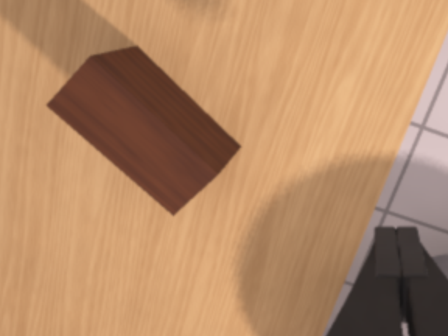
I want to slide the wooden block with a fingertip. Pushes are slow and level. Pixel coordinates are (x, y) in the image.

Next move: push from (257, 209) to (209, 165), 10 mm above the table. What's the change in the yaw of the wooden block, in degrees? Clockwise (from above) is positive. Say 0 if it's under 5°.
0
